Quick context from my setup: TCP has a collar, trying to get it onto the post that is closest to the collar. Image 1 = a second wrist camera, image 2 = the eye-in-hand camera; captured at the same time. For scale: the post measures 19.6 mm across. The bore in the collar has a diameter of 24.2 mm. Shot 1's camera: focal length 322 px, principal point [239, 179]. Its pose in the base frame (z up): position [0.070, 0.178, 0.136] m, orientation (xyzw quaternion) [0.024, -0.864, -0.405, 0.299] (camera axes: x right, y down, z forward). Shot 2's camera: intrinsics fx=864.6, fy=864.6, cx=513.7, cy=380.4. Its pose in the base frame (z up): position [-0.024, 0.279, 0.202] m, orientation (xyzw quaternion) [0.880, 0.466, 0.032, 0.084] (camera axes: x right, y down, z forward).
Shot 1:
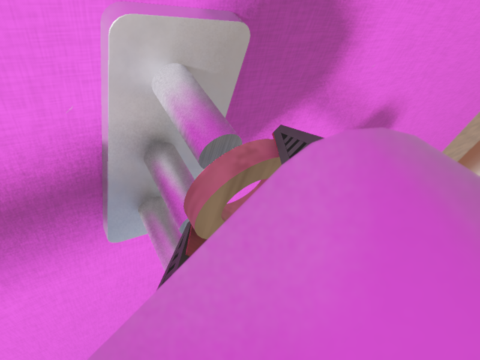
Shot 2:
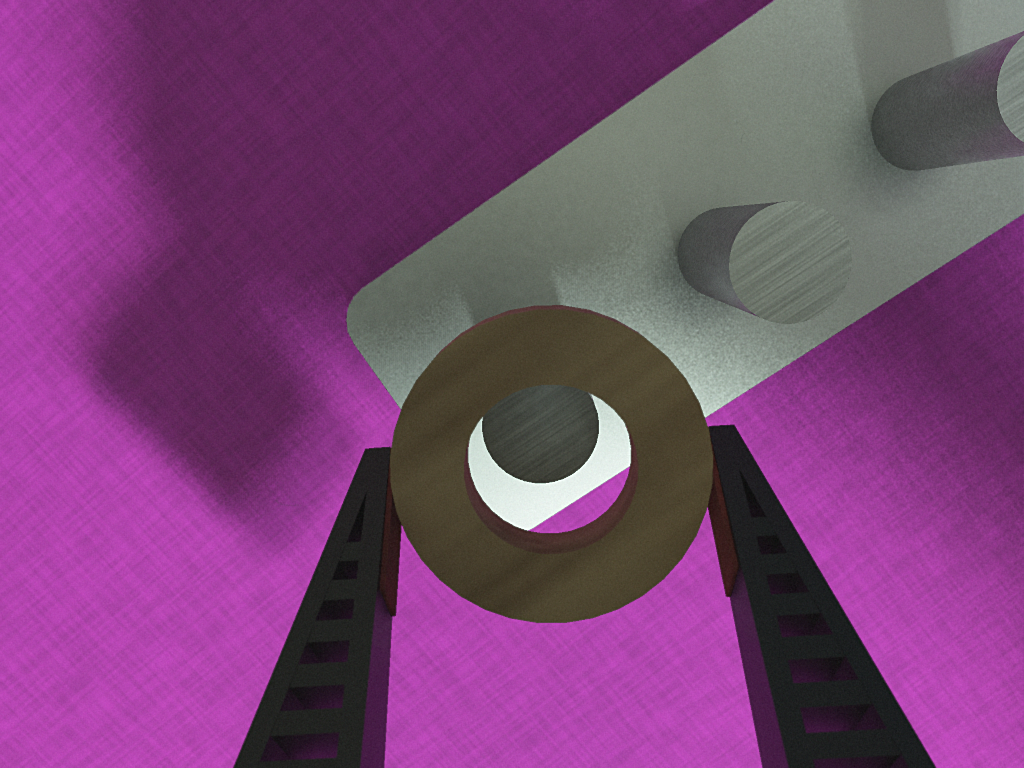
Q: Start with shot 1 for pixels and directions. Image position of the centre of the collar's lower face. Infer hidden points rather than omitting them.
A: [238, 183]
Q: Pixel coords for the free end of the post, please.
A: [221, 152]
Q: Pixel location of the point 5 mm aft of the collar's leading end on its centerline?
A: [244, 193]
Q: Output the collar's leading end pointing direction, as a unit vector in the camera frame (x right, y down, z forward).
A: [-0.51, -0.72, 0.47]
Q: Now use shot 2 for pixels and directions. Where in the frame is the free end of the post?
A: [540, 427]
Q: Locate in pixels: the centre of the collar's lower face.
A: [549, 455]
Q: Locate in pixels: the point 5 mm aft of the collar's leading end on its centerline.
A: [550, 463]
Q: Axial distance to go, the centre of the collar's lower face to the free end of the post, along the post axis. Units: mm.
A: 16 mm
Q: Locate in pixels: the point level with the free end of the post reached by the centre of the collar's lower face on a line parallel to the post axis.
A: [547, 430]
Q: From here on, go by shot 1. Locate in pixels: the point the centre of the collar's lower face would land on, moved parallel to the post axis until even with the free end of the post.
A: [218, 154]
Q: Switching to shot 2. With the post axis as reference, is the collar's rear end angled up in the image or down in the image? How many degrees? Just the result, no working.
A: Up, 1°
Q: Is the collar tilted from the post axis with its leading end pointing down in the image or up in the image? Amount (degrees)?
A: Down, 1°
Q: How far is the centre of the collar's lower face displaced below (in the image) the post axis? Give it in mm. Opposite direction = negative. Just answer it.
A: 1
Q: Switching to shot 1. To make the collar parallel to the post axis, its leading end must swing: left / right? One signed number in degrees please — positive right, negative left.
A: 0
